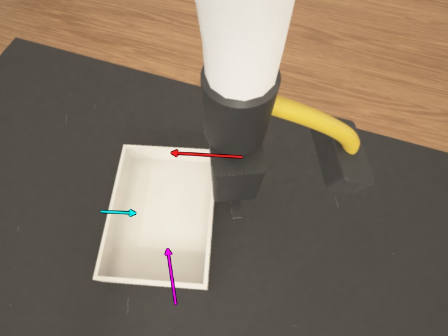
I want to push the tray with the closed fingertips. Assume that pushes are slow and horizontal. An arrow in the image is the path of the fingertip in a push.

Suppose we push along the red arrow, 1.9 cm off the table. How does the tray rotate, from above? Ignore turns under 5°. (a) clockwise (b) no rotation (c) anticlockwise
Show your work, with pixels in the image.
The push goes from (241, 156) to (172, 152).
In the image, it goes mostly left.
The center of mass is at (163, 214).
The push's line passes above the center of mass.
Pushing left, above the center of mass, turns it counterclockwise.
Answer: c
